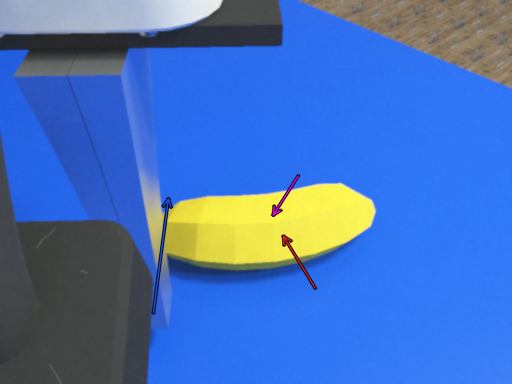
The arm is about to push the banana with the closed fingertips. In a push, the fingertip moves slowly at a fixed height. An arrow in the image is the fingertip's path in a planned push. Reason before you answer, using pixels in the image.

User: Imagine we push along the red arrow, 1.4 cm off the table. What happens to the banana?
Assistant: Center of mass: (266, 227)
Path: (315, 288) to (283, 236)
Looking along the push, its line passes 0.5 cm right of the center of mass.
Pushing on the right turns it counterclockwise.
Answer: It slides, and turns counterclockwise by about 5° (seen from above).
